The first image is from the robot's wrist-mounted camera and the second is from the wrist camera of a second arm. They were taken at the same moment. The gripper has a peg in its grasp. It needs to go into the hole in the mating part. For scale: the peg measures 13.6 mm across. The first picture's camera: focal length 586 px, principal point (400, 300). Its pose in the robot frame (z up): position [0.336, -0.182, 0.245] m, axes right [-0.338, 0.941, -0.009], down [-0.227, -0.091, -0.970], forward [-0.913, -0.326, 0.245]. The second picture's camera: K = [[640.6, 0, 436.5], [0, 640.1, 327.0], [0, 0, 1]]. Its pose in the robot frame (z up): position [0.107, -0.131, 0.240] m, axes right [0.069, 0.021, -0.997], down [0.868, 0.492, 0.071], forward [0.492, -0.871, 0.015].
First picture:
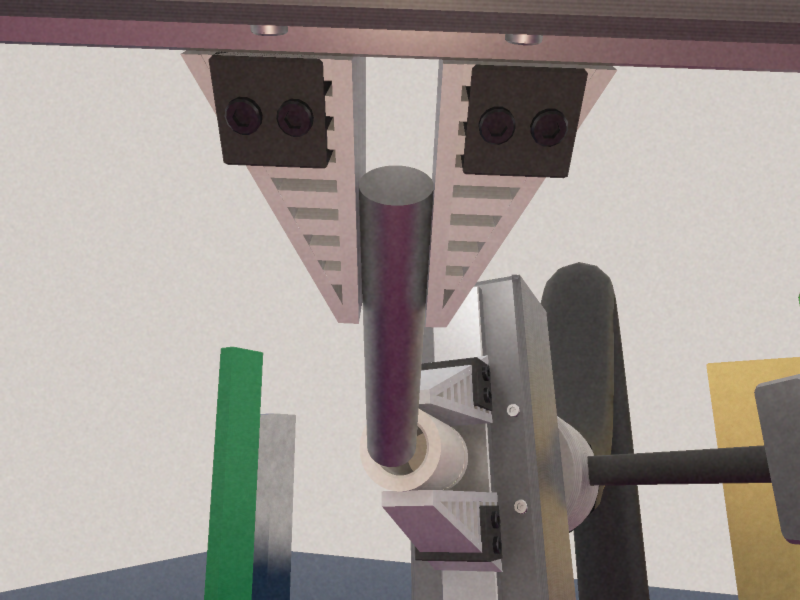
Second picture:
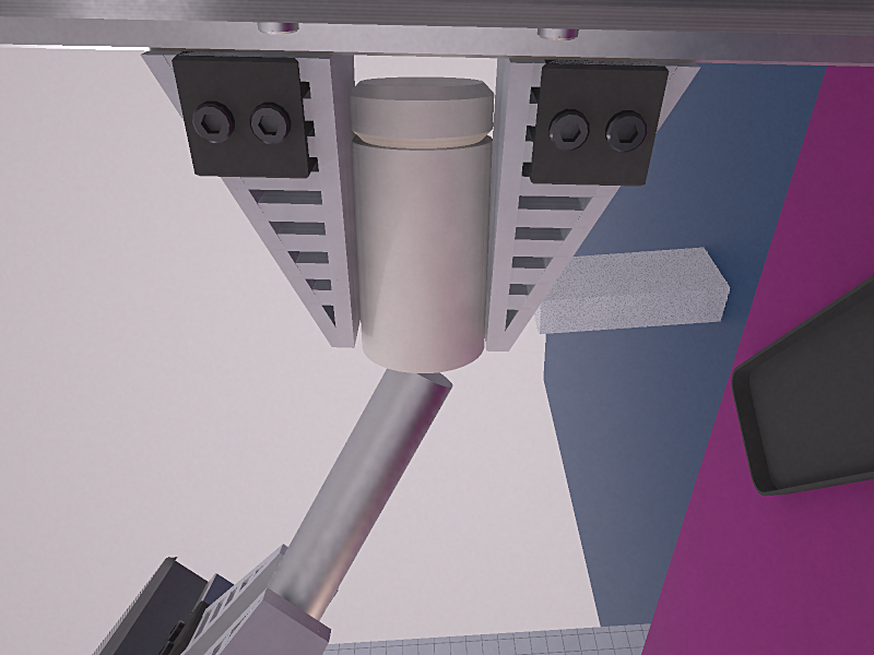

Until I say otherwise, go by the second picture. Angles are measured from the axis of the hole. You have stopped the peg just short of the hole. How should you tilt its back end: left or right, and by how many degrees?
Right, 29°

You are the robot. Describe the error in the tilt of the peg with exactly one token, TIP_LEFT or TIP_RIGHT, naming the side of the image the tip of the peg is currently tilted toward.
TIP_RIGHT

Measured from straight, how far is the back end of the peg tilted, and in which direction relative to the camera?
16°, toward the camera

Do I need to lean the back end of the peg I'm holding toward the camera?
No.

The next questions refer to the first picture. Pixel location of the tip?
(391, 445)

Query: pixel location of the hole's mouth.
(399, 446)

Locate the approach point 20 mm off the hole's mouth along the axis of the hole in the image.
(378, 441)

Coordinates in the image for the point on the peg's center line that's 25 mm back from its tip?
(392, 388)

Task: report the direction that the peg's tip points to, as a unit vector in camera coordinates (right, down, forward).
[-0.02, 0.73, 0.68]

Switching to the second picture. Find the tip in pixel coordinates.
(423, 369)

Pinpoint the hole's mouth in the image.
(423, 343)

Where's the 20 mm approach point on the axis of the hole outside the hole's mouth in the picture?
(424, 427)

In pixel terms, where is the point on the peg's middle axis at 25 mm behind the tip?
(366, 472)

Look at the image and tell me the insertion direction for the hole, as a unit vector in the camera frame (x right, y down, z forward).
[0.00, -0.90, -0.43]

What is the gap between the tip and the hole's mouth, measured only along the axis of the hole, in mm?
6

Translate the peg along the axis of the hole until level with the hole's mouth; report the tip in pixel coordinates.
(423, 342)

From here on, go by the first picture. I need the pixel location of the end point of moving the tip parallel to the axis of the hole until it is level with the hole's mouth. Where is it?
(397, 447)
